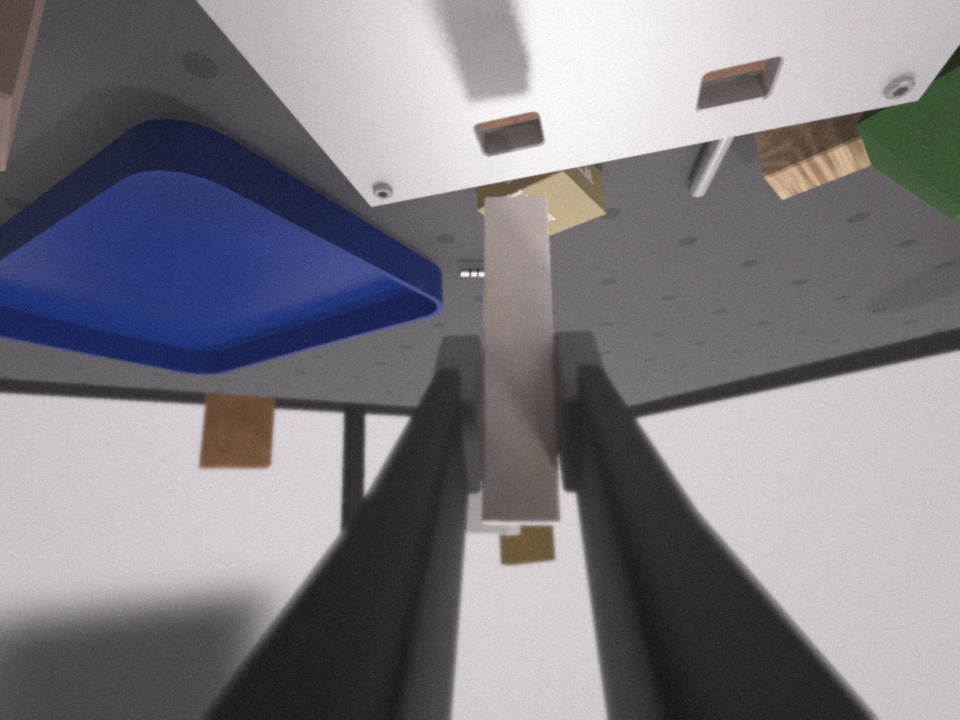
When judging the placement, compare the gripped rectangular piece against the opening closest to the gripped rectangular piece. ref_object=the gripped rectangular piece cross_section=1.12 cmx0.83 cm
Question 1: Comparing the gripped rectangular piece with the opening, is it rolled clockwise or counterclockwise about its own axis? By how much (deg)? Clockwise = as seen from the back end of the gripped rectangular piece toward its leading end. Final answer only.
10° clockwise
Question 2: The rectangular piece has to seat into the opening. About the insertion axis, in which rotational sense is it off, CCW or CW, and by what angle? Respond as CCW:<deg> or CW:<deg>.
CW:10
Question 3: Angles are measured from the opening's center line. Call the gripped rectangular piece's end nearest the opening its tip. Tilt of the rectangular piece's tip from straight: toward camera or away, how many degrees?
Away, 5°
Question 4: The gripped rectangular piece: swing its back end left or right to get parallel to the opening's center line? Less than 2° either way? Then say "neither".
Right
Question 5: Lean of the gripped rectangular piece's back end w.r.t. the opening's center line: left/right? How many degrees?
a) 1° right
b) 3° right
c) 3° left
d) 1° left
c
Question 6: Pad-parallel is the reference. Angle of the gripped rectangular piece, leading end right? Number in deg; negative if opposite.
1
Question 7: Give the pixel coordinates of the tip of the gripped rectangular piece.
(516, 210)
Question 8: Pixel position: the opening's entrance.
(509, 135)
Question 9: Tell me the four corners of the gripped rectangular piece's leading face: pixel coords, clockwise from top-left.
(484, 197), (547, 194), (545, 222), (487, 224)
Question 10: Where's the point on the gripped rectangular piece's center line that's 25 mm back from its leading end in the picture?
(518, 334)
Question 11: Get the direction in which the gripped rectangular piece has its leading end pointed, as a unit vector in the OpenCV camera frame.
[0.01, -0.94, 0.35]
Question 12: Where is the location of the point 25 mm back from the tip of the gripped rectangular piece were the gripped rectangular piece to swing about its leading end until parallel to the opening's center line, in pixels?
(525, 338)
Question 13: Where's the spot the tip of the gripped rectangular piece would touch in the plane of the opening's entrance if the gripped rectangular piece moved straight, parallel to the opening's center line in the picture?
(510, 134)
